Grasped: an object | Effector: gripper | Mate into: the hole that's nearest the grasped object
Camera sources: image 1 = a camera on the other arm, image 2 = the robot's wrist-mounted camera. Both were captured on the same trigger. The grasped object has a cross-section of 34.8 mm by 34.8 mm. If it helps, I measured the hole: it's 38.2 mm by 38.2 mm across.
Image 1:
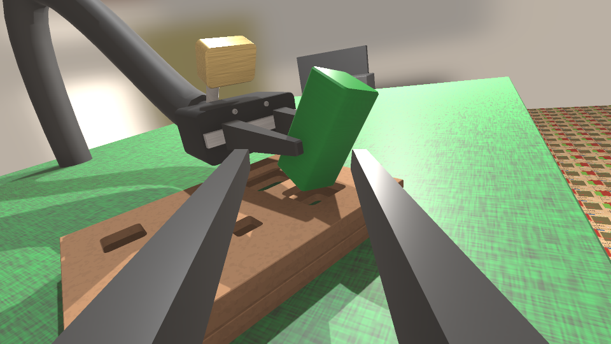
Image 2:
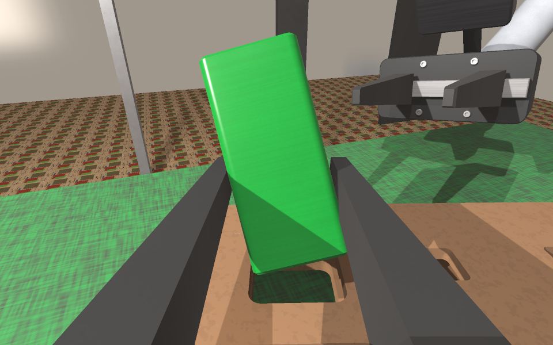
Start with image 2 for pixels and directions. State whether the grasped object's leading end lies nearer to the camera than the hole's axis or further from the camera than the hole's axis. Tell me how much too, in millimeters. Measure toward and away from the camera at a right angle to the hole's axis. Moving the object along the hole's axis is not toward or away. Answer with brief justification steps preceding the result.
Image 2: tip at (301, 251), hole at (295, 265)
Image 1: tip at (305, 175), hole at (313, 189)
Let g be the gap along the axis, d the offset away from image 2's camera, and s the offset to the right in image 2
s ≈ 2.3 mm
In image 2 it looks 5.3 mm out along the axis: 0.71 g + 0.7 d - 0.01 s = 5.3
In image 1 it looks 12.1 mm out along the axis: 0.91 g - 0.35 d - 0.23 s = 12.1
Solving: g = 12.1 mm, d = -4.7 mm
Final answer: 4.7 mm nearer
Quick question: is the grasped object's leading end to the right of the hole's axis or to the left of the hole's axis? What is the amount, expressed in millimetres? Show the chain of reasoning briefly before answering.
Tip at (301, 251), hole at (295, 265)
Gap along the axis ≈ 12.0 mm
Pushed straight in, it lands at (300, 274)
Its miss has a component of 5.5 px to the right
Scale that way ≈ 2.39 px/mm
Offset = 5.5 / 2.39 = 2.3 mm
Final answer: 2.3 mm right
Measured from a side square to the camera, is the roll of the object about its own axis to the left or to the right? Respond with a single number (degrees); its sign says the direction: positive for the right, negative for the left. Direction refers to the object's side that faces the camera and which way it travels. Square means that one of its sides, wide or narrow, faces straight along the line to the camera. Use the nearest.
-4
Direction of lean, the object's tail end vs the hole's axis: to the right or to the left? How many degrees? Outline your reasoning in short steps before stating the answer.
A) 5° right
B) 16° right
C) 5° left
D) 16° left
Tip at (301, 251)
50 mm back along its center line: (270, 128)
If it were straight, that would be at (307, 132)
The difference has a component of 39.7 px to the left
At about 2.82 px/mm, that's 39.7 / 2.82 = 14.1 mm
Its tail end leans asin(14.1 / 50) = 16° that way, so its tip points to the right
Final answer: D
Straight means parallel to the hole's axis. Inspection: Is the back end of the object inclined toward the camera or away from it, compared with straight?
The back end is inclined 26° away from the camera.
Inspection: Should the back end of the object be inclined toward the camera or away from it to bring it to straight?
The back end should be inclined 26° toward the camera.
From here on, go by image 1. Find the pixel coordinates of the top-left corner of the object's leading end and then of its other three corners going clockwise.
(277, 164), (308, 161), (332, 185), (301, 191)
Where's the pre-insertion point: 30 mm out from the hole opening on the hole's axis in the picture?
(307, 153)
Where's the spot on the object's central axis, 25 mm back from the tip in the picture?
(316, 147)
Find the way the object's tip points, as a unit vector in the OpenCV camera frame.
[-0.33, 0.81, 0.49]
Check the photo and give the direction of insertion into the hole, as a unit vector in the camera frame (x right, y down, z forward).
[0.16, 0.93, 0.34]
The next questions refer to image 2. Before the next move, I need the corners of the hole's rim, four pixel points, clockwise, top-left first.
(253, 237), (332, 236), (349, 302), (247, 303)
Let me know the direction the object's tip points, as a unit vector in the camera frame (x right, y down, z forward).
[0.25, 0.97, 0.03]
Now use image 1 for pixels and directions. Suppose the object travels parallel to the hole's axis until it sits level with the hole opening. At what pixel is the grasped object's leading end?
(307, 189)
